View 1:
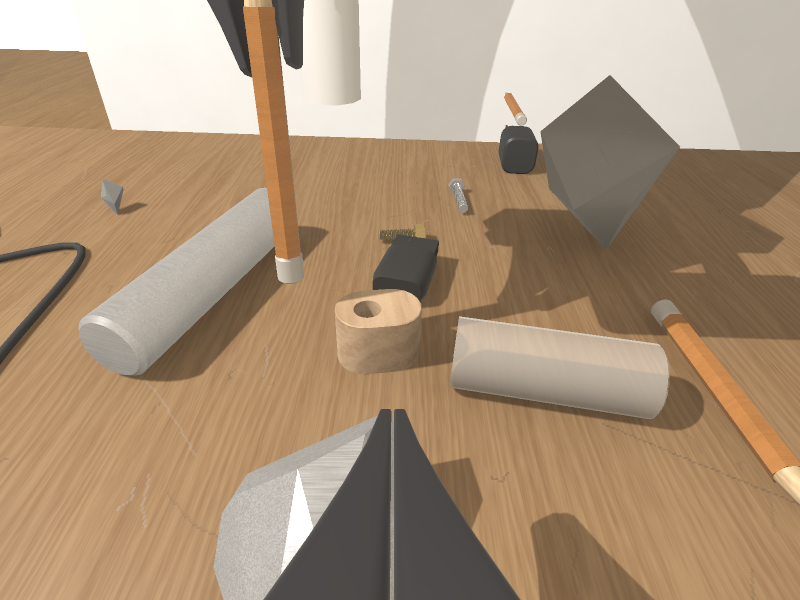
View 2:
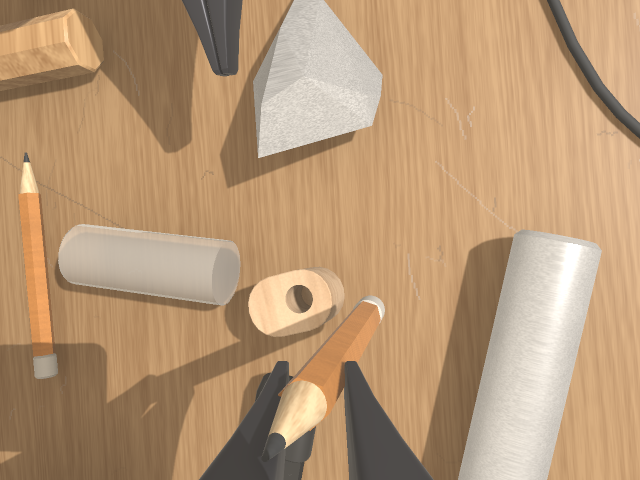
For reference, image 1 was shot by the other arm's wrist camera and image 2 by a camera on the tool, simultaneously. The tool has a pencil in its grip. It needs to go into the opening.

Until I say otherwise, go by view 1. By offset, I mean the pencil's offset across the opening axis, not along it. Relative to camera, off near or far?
Far

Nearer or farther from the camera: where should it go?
nearer

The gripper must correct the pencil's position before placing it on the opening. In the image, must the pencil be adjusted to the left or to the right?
To the right

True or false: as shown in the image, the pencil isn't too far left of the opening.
False

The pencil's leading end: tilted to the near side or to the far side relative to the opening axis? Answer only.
Near side

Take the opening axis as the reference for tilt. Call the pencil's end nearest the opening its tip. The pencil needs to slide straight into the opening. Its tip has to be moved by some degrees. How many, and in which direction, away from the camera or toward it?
4 degrees, away from the camera.

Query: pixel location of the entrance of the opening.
(367, 309)

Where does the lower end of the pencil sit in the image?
(291, 278)

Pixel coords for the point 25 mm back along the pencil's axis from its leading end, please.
(284, 216)

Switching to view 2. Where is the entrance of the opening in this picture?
(299, 299)

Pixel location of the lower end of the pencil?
(370, 309)

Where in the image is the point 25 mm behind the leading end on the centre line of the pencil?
(359, 325)

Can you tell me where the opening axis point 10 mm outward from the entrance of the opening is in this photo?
(290, 302)

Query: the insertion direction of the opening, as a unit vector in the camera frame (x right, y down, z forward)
[0.24, 0.00, 0.97]

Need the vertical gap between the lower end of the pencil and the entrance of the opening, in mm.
10.2

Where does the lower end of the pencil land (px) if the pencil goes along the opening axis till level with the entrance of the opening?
(375, 305)

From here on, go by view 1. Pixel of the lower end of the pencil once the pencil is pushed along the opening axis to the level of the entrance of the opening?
(294, 301)
